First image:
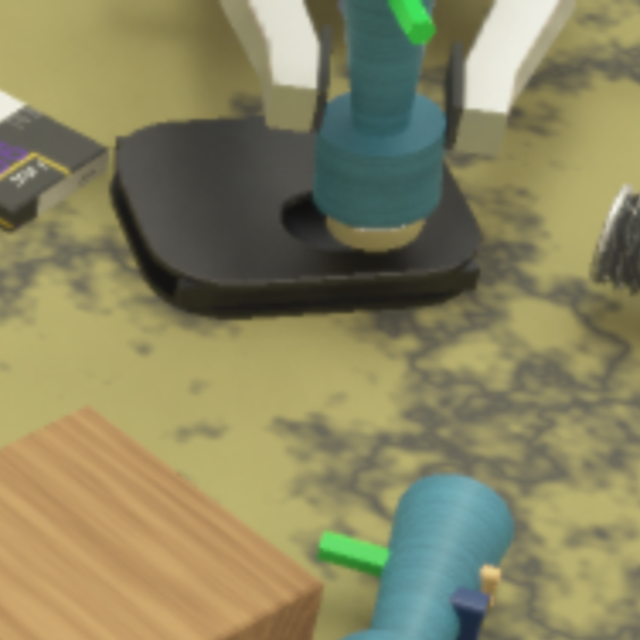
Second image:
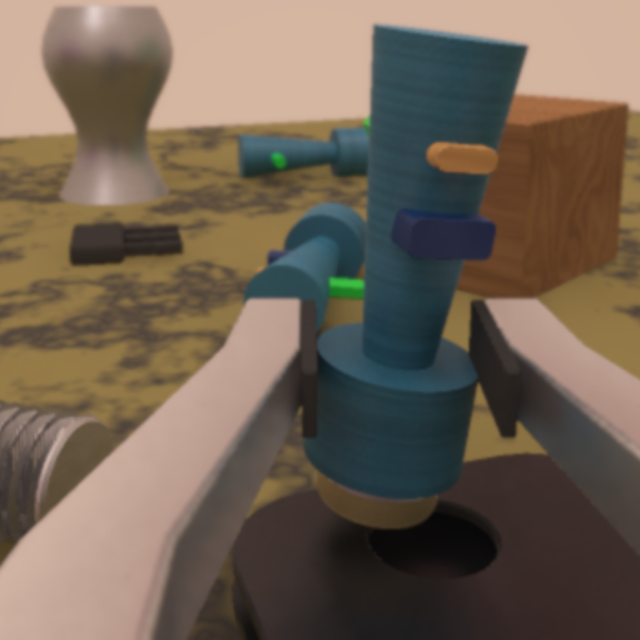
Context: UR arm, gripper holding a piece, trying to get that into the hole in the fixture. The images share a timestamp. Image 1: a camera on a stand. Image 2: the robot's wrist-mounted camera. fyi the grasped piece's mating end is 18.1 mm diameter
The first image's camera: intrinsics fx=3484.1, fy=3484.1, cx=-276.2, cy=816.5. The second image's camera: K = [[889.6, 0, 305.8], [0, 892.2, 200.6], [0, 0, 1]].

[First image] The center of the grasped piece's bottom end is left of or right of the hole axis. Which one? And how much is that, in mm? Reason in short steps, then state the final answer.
Tip at (374, 224), hole at (329, 220)
Gap along the axis ≈ 3.8 mm
Pushed straight in, it lands at (371, 240)
Its miss has a component of 44.9 px right
Scale that way ≈ 5.29 px/mm
Offset = 44.9 / 5.29 = 8.5 mm
Answer: 8.5 mm right
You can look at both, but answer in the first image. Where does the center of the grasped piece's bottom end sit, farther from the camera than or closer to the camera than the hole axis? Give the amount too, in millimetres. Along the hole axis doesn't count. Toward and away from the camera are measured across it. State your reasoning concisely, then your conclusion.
The first image: tip at (374, 224), hole at (329, 220)
The second image: tip at (375, 493), hole at (432, 536)
Let g be the gap along the axis, d the offset away from the first image's camera, and s the offset to the right in the first image
s ≈ 8.5 mm
In the first image it looks 0.8 mm out along the axis: 0.83 g + 0.56 d = 0.8
In the second image it looks 5.2 mm out along the axis: 0.84 g - 0.55 d - 0.04 s = 5.2
Solving: g = 3.8 mm, d = -4.2 mm
Answer: 4.2 mm closer
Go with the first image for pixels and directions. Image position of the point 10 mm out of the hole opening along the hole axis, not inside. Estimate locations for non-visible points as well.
(338, 176)
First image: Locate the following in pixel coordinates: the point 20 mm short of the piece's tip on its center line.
(380, 133)
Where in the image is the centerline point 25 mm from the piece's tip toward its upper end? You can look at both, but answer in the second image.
(400, 338)
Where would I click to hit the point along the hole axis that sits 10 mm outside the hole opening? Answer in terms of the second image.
(434, 473)
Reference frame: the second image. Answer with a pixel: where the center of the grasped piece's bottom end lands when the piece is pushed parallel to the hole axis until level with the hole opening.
(374, 516)
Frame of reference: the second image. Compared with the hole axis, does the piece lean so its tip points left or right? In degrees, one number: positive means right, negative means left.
-7
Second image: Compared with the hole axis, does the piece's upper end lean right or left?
right
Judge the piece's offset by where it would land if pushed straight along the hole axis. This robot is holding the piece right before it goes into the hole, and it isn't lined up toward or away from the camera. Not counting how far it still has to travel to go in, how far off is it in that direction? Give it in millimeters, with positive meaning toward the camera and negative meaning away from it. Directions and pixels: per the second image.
-3.9 mm
